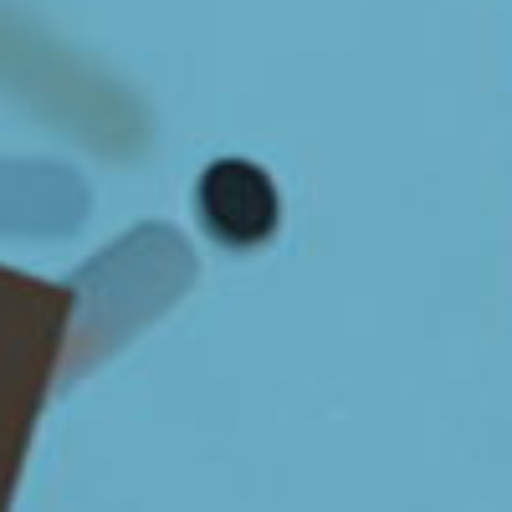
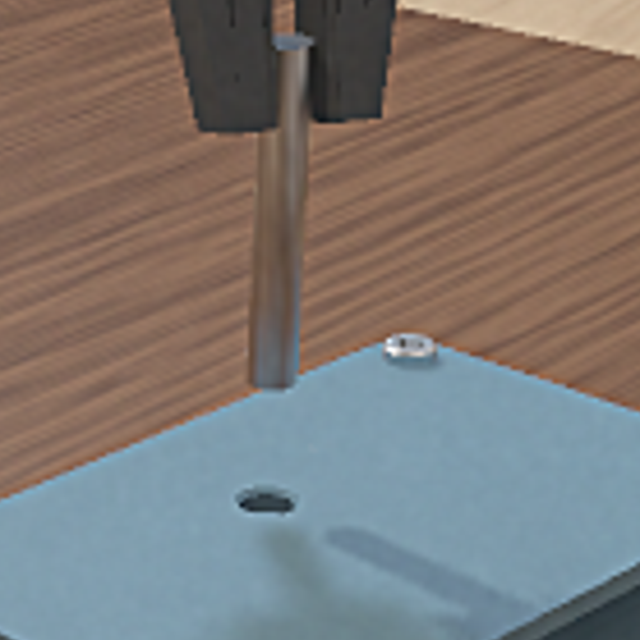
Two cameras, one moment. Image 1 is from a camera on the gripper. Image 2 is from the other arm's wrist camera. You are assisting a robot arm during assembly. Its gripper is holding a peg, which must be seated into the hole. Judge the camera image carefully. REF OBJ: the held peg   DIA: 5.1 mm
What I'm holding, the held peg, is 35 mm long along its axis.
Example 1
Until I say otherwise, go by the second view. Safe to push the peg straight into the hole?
Yes. It's lined up and straight, so guide it straight in.

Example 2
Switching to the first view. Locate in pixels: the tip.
[155, 264]

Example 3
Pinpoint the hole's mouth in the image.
[230, 205]

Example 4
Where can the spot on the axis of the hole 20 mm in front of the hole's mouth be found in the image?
[112, 298]

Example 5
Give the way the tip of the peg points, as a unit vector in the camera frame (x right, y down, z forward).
[0.23, -0.15, 0.96]

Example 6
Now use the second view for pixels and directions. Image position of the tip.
[271, 380]

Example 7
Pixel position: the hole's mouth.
[267, 500]

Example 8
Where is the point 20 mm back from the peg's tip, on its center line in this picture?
[280, 190]

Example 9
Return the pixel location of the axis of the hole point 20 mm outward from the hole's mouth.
[277, 320]

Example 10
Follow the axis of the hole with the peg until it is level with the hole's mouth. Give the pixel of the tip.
[265, 500]

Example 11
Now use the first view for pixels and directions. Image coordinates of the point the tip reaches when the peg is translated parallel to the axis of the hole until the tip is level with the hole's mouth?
[232, 203]

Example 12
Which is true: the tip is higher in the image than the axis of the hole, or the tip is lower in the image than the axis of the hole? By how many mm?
0.1 mm higher
